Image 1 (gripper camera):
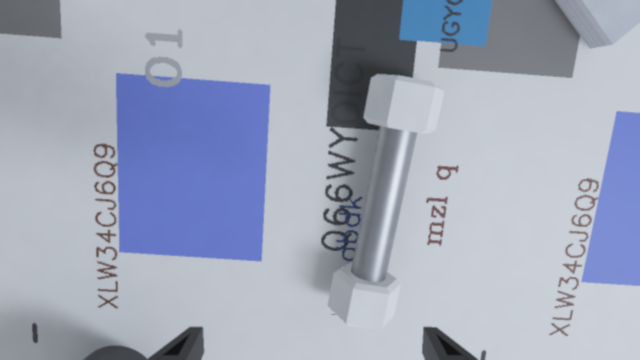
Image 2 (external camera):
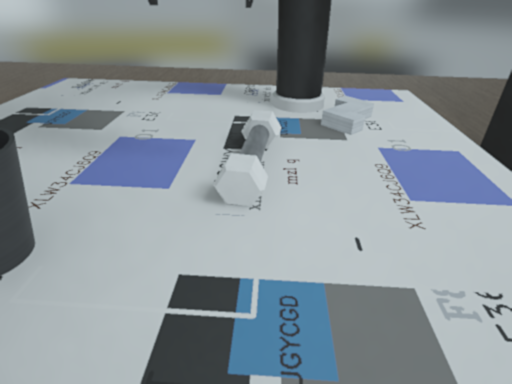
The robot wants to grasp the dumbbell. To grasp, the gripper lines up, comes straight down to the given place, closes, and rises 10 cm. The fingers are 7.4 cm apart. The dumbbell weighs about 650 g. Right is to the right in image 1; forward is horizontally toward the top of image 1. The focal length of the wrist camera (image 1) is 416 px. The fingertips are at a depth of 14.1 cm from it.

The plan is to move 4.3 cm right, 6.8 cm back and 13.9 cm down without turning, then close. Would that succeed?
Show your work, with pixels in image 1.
Open fingertips: (322, 314) and (428, 314)
Their height above the table: 1.8 cm
Way in: clear.
The fingers overlap it by 2.3 cm from their tips.
They meet a corner or a slope.
That's too steep for friction to hold.
Answer: No
